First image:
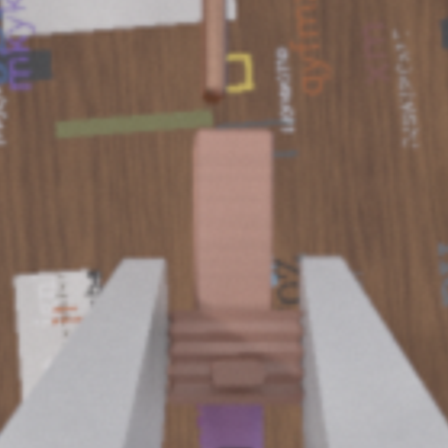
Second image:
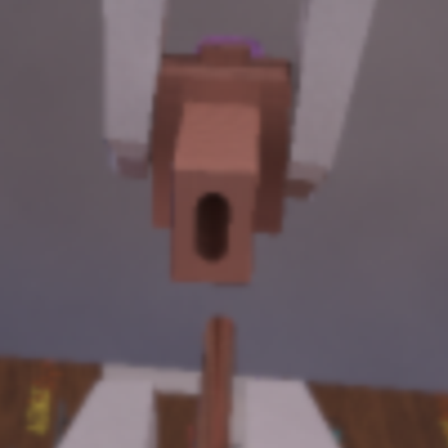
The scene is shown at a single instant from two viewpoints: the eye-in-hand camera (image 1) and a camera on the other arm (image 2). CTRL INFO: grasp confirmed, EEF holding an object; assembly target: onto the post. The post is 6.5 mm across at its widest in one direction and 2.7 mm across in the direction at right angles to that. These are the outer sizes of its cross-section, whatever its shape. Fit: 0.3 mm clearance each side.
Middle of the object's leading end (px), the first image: (230, 140)
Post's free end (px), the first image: (214, 99)
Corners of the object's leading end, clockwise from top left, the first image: (196, 129), (272, 129), (261, 150), (193, 149)
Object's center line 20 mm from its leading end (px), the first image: (231, 323)
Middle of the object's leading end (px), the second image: (212, 227)
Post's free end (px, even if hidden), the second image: (220, 343)
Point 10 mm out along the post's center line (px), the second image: (224, 297)
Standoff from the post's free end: 6.5 mm
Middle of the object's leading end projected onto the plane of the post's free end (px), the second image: (209, 256)
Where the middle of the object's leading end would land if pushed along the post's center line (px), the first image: (230, 81)

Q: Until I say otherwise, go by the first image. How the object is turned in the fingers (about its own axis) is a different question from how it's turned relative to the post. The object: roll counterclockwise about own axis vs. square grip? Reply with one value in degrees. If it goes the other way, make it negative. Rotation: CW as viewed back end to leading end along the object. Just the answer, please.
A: -5

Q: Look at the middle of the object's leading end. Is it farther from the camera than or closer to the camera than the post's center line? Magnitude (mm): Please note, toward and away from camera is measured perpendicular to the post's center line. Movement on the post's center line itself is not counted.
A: 8.6 mm closer

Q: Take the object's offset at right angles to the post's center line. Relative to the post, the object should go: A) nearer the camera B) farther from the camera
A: B
